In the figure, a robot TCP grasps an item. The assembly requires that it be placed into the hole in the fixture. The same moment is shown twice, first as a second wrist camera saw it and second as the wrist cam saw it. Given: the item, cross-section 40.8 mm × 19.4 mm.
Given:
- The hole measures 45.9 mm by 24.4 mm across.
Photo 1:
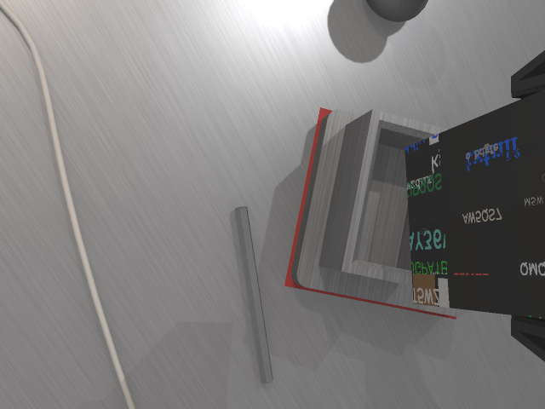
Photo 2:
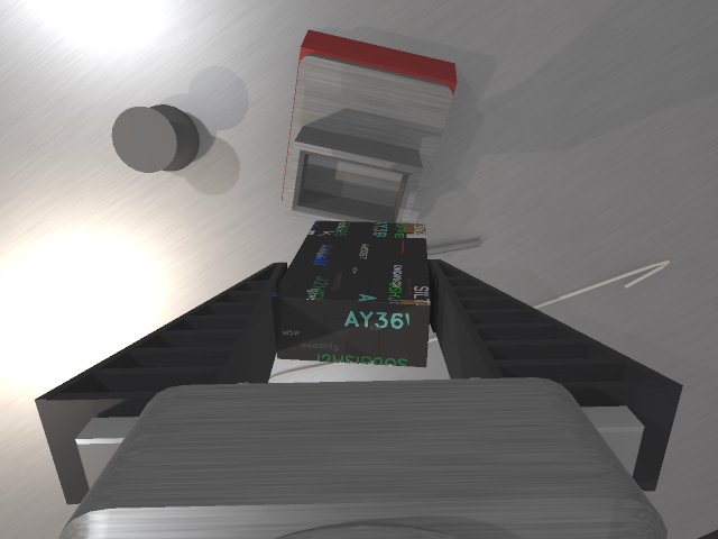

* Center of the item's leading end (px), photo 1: [440, 224]
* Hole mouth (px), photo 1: [404, 200]
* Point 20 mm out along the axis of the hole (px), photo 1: [433, 196]
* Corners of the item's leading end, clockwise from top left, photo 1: [404, 147], [466, 150], [476, 300], [413, 303]
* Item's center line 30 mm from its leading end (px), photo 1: [525, 212]
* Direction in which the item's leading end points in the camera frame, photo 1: [-0.29, 0.12, 0.95]
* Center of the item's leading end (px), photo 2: [369, 246]
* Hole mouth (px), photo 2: [351, 192]
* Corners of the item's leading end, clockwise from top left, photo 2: [315, 220], [425, 223], [422, 271], [318, 267]
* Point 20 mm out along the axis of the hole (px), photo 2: [349, 210]
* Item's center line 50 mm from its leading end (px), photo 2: [354, 312]
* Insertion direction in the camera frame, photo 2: [0.04, -0.51, 0.86]
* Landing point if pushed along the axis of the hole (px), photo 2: [371, 208]
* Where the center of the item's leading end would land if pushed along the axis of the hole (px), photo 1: [384, 225]
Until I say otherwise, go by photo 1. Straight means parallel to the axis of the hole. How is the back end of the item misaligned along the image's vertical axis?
Tilted up
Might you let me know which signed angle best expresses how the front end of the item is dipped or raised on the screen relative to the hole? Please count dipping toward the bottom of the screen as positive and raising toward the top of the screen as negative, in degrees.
+4°
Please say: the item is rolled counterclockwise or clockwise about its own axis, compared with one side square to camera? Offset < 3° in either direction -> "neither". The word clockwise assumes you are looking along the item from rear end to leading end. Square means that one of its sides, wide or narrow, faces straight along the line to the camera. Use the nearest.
Clockwise
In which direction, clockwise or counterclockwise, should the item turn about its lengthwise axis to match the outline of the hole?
Clockwise
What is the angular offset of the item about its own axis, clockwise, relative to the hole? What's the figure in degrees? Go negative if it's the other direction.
-12
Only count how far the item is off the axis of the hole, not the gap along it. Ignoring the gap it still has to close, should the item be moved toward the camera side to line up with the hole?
No
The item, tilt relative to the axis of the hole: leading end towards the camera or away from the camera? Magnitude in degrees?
Towards, 6°
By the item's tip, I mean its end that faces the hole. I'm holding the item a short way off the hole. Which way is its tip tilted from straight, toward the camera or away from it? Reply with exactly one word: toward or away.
toward
